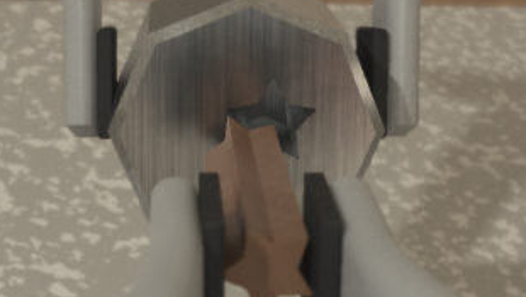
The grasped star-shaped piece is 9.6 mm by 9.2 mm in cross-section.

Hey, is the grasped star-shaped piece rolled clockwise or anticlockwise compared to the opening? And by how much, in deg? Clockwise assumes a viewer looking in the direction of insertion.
24.3° anticlockwise

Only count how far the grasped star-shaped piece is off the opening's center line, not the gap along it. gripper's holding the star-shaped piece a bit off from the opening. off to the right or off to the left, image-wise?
to the left

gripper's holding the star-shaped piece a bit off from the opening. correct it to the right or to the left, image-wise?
to the right

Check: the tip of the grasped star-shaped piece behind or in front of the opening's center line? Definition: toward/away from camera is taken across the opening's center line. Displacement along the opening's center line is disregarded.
behind

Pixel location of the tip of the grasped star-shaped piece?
[243, 150]

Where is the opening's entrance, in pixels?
[272, 123]

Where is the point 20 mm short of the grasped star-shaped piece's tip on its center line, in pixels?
[254, 203]

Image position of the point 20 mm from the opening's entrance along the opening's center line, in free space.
[286, 170]

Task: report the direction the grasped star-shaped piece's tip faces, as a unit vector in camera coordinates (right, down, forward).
[-0.03, -0.24, 0.97]

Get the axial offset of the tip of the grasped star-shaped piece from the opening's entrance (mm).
4

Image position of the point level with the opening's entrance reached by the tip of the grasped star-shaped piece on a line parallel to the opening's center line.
[241, 141]

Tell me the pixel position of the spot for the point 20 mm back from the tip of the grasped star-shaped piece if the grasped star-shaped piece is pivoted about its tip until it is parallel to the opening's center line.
[254, 203]

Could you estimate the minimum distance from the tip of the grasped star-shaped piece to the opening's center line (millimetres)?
5
